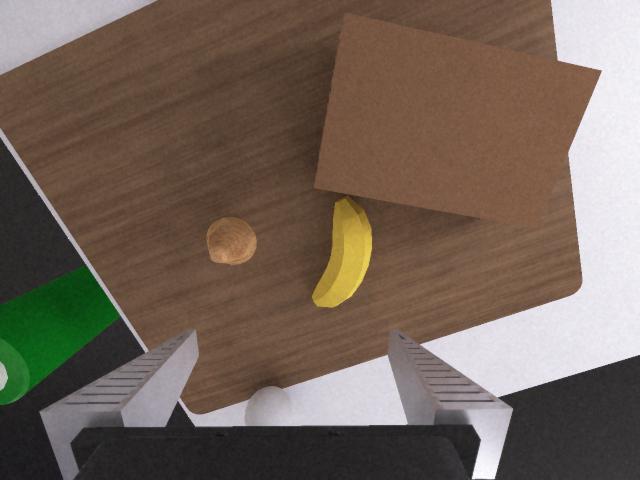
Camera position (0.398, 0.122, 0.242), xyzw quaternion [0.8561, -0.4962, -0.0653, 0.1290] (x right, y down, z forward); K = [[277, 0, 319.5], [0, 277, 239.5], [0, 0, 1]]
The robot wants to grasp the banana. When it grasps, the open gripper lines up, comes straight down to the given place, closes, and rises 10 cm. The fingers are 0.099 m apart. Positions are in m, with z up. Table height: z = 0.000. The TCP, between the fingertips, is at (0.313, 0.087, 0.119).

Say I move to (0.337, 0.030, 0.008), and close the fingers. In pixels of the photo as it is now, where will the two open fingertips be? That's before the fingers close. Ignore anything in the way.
(316, 270) and (424, 270)

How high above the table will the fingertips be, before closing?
0.008 m

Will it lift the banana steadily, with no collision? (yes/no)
yes

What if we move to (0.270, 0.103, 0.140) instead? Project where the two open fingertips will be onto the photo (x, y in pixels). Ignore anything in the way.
(110, 424) and (320, 422)

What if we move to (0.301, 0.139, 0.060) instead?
(155, 269) and (296, 269)
